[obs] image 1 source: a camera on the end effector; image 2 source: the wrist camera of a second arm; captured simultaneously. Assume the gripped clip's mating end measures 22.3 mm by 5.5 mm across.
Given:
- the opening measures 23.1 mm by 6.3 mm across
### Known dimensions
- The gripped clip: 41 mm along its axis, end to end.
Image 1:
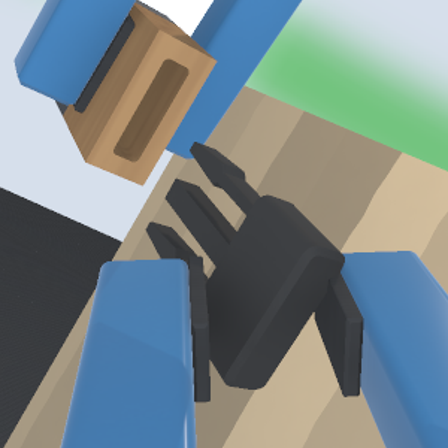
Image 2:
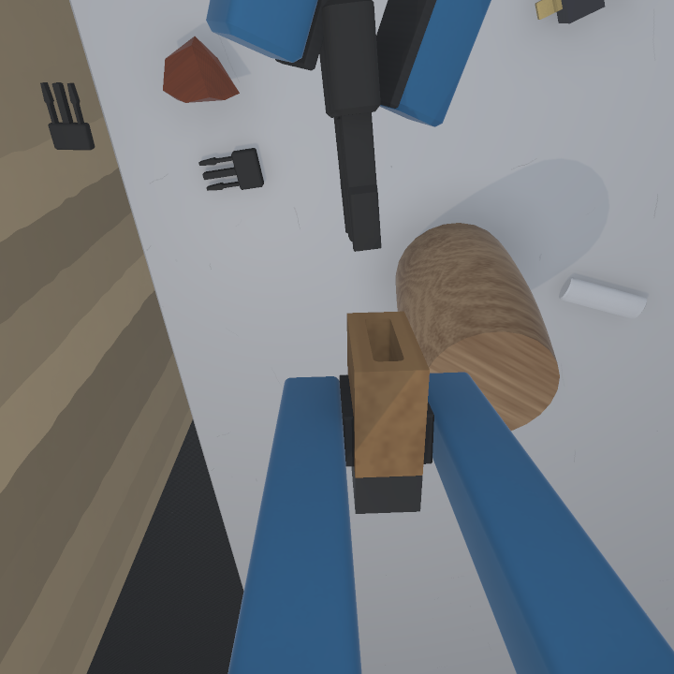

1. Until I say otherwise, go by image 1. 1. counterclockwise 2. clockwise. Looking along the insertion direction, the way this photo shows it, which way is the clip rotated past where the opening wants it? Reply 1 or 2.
1
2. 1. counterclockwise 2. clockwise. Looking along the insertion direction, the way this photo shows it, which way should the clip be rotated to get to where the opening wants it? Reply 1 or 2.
2
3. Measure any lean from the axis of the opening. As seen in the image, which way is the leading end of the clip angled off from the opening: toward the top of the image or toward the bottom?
top
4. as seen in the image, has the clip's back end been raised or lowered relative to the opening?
it's been lowered.
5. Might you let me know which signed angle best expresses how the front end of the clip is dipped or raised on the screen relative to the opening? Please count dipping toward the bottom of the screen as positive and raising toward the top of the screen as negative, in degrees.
-3°
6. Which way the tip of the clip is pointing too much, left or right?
It points too much to the left.
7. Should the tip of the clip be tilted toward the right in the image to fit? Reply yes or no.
yes
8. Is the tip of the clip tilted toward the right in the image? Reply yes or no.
no
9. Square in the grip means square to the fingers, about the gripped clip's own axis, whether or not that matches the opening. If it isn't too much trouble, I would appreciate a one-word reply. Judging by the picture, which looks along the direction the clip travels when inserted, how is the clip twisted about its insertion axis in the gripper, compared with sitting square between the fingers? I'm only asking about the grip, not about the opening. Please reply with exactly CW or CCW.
CW
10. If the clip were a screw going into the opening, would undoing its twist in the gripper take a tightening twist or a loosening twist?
It would take a loosening twist of 32 degrees.
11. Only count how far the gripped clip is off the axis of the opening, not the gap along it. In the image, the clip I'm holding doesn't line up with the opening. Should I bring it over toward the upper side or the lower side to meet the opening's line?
upper
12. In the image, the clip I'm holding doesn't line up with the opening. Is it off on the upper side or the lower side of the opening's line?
lower
